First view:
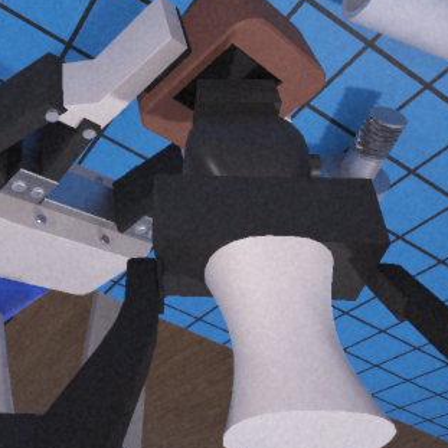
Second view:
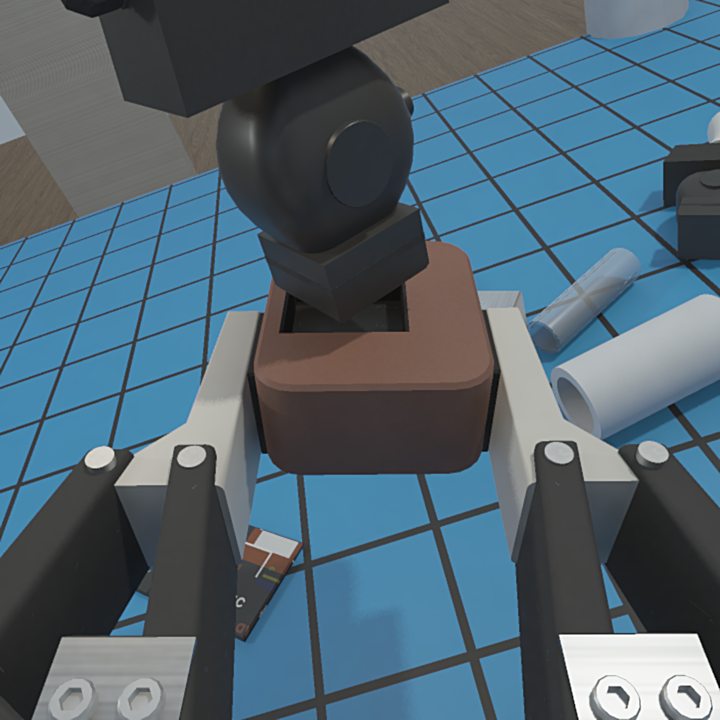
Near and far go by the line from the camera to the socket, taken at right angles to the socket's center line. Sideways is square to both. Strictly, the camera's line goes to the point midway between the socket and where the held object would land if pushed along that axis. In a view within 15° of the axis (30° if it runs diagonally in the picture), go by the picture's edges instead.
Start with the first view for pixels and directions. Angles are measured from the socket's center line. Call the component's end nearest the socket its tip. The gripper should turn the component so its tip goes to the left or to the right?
So the tip goes to the left.

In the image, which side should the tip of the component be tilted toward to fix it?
Left

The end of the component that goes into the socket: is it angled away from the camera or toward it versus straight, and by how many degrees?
Away from the camera, 11°

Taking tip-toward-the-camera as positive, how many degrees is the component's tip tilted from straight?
-11 degrees

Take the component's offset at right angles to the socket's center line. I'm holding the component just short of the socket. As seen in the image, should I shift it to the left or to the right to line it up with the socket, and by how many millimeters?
To the right, 1 mm

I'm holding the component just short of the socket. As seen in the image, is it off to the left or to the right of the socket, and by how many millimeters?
To the left, 1 mm

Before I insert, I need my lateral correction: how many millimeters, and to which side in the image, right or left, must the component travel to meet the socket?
1 mm, right

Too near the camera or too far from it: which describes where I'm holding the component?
Too far from it.

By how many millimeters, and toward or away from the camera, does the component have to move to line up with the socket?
2 mm toward the camera.
